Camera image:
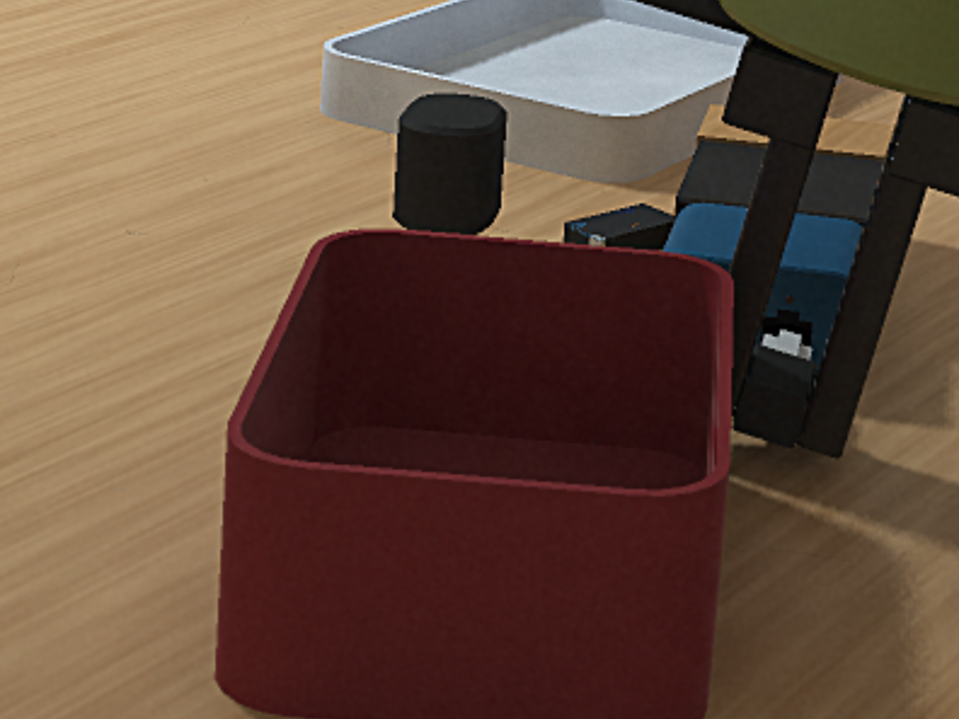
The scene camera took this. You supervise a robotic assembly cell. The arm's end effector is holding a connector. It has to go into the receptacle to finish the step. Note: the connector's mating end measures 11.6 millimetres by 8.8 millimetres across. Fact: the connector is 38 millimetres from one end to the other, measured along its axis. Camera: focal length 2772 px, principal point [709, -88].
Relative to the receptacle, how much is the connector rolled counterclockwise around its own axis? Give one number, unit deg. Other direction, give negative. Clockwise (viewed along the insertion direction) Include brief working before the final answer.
Across its tip, its midline runs from [761, 345] to [808, 360]
Matched to the receptacle, that would run from [760, 350] to [809, 356]
So it's rolled about 11° clockwise
=> -11
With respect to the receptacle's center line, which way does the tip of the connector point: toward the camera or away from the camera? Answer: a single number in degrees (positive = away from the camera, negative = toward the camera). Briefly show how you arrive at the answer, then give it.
Tip at [784, 353]
30 mm back along its center line: [773, 401]
If it were straight, that would be at [772, 399]
The difference has a component of 0.9 px away from the camera
At about 4.16 px/mm, that's 0.9 / 4.16 = 0.2 mm
Its rear end leans asin(0.2 / 30) = 0° that way
=> 0
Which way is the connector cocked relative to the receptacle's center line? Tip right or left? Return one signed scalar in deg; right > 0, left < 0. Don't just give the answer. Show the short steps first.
Tip at [784, 353]
30 mm back along its center line: [773, 401]
If it were straight, that would be at [772, 399]
The difference has a component of 0.7 px right
At about 4.44 px/mm, that's 0.7 / 4.44 = 0.2 mm
Its rear end leans asin(0.2 / 30) = 0° that way
=> 0
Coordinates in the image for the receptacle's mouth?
[786, 333]
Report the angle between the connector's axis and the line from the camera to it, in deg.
22 deg
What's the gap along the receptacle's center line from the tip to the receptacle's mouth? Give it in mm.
9.7 mm
